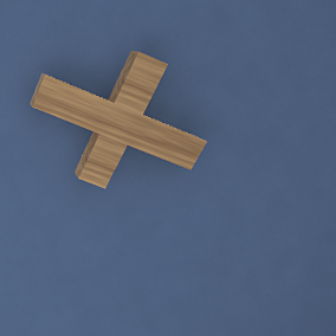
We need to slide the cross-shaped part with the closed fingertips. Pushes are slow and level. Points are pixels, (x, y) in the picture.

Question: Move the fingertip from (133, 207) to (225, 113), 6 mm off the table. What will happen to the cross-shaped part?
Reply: It slides, and turns counterclockwise by about 30° (seen from above).
